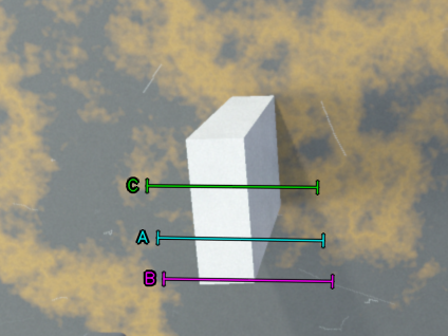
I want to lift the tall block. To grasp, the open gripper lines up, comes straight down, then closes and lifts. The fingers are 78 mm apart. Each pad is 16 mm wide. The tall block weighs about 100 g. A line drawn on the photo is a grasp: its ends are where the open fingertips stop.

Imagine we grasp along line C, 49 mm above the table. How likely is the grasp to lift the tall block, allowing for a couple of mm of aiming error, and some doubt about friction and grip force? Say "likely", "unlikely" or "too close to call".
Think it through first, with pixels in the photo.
Open fingertips: (147, 185) and (317, 187)
Way in: clear.
The fingers overlap it by 32 mm from their tips.
Width at the pads: 22 mm
Once gripped, the pads press on it head-on.
Weight: about 100 g
Center of mass: (241, 178), 1 mm horizontally from the middle of where it's gripped
The pads can hold that.
Answer: likely
